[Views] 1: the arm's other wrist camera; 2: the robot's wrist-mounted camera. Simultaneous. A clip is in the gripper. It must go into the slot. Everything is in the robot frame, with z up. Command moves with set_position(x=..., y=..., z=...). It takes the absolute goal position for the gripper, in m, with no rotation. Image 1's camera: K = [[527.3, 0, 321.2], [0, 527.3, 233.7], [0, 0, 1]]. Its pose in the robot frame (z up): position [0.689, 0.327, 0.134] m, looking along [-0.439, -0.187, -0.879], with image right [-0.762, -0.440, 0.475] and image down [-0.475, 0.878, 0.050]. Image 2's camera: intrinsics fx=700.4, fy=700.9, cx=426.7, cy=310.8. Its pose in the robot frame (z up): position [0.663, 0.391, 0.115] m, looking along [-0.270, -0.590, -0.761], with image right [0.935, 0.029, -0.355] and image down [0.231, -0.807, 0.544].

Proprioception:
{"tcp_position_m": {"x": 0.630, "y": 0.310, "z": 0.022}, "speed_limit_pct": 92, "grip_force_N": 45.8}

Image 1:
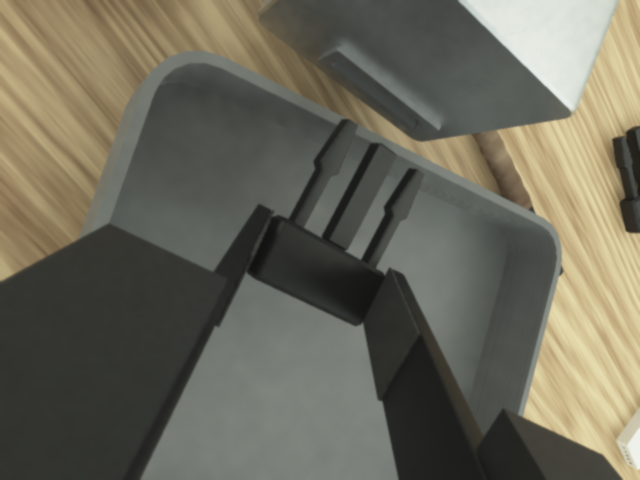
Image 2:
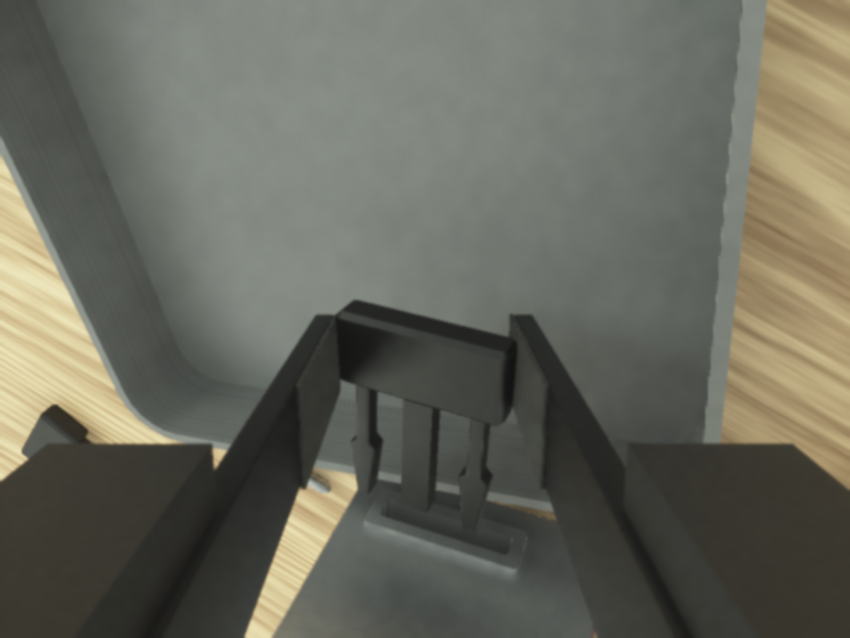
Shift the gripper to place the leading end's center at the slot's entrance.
set_position(x=0.634, y=0.297, z=0.016)

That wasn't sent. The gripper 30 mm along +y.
set_position(x=0.630, y=0.340, z=0.022)
